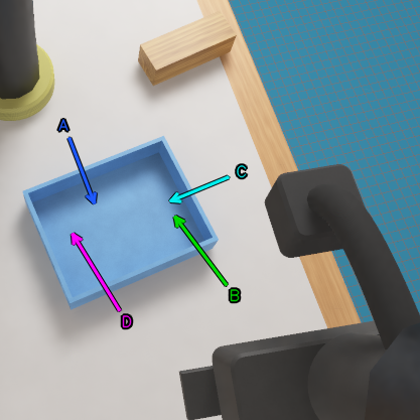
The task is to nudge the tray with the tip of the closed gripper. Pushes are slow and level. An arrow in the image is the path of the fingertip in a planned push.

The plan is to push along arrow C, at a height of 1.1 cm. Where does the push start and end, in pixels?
From (227, 177) to (171, 200)

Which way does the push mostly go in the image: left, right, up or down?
left

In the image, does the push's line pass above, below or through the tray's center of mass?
Through it

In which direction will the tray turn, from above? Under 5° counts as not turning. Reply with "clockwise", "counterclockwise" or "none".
none
